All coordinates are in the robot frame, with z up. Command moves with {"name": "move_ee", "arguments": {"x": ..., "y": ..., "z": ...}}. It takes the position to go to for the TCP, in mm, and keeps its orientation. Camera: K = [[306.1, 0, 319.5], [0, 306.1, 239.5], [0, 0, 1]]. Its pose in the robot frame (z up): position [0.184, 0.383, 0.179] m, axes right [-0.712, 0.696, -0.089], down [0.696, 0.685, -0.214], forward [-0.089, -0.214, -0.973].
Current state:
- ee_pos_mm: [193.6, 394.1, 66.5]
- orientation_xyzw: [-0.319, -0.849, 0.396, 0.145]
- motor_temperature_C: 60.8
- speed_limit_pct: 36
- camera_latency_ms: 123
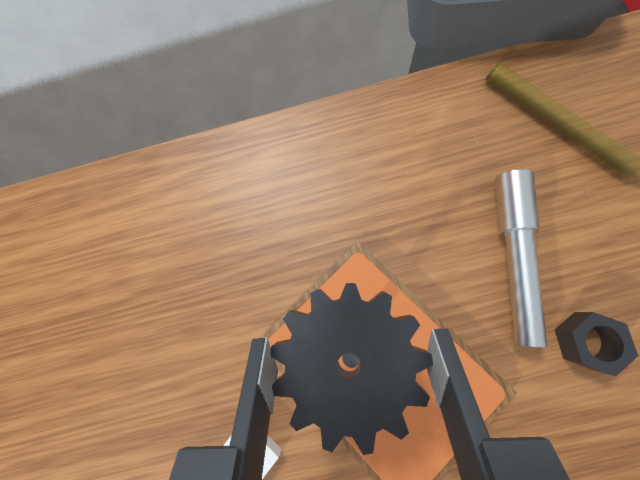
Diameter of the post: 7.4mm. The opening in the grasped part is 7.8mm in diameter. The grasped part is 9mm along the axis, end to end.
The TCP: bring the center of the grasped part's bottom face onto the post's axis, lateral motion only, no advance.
{"name": "move_ee", "arguments": {"x": 194.0, "y": 395.8, "z": 66.5}}

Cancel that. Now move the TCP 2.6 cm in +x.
{"name": "move_ee", "arguments": {"x": 219.6, "y": 394.1, "z": 66.5}}
